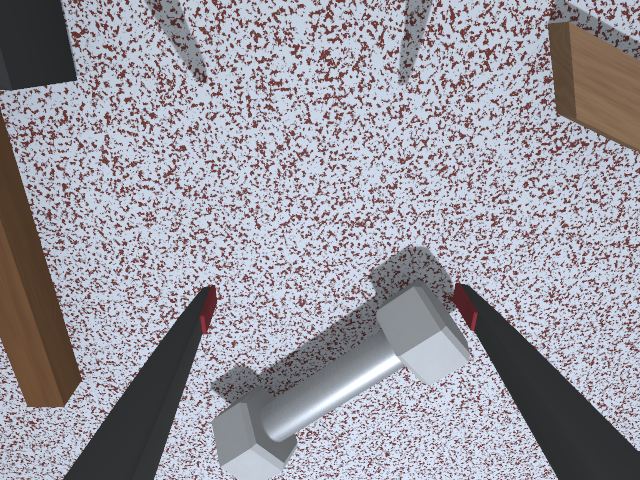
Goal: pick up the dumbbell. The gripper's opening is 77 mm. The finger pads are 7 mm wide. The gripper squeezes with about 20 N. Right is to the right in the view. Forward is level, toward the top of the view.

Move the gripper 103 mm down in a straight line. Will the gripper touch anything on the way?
Yes.
